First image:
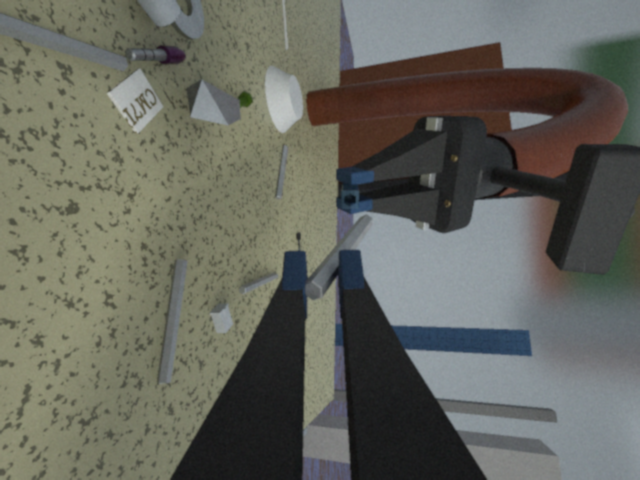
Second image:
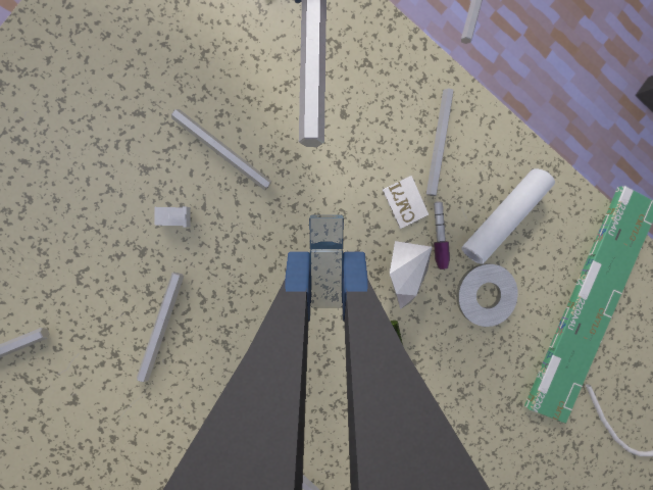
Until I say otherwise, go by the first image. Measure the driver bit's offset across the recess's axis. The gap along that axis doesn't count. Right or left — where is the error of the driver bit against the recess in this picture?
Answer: Right

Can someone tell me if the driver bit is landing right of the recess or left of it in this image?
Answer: It's landing right of it.

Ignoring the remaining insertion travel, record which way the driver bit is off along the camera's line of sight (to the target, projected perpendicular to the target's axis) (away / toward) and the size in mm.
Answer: Away, 5 mm

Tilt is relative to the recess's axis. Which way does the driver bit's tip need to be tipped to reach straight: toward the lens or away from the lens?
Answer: Toward the lens, by 2°.

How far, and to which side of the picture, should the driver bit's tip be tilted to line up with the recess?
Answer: 16° to the left

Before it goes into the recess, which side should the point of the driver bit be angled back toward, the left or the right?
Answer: It should be angled back toward the left.

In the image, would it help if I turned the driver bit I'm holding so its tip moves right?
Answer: No
